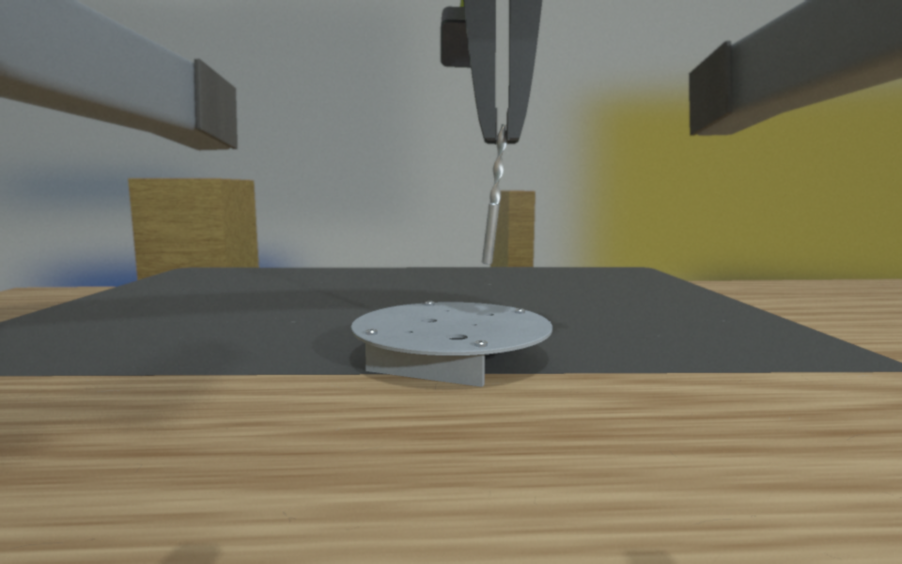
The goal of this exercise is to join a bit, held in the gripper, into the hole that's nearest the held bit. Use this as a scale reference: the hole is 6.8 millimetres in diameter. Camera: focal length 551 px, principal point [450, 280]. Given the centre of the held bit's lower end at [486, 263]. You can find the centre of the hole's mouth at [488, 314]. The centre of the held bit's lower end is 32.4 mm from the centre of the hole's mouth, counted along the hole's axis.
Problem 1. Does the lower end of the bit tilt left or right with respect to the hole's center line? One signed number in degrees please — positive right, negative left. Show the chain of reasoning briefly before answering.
Lower end at [486, 263]
50 mm back along its center line: [497, 178]
If it were straight, that would be at [487, 177]
The difference has a component of 9.4 px right
At about 1.75 px/mm, that's 9.4 / 1.75 = 5.4 mm
Its top leans asin(5.4 / 50) = 6° that way, so its lower end points left
=> -6

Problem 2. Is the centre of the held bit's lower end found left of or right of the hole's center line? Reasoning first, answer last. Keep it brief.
Lower end at [486, 263], hole at [488, 314]
Gap along the axis ≈ 32.4 mm
Pushed straight in, it lands at [486, 316]
Its miss has a component of 2.6 px left
Scale that way ≈ 1.65 px/mm
Offset = 2.6 / 1.65 = 1.6 mm
=> left

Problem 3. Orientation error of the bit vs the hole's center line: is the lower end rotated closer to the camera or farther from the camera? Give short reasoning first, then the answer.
If it were straight, the bit would be seen about 82° from end-on
It's seen about 78° from end-on
Its top leans 82 - 78 = 4° closer to the camera, so its lower end points farther from the camera
=> farther

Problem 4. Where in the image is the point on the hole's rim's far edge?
[488, 313]

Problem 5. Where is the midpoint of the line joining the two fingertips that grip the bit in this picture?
[501, 142]

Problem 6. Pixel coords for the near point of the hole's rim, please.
[488, 315]

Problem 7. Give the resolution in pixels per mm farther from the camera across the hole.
0.4

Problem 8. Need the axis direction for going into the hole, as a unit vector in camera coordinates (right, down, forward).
[0.00, 0.99, 0.17]

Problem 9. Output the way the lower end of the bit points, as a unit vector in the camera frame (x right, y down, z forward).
[-0.10, 0.96, 0.25]
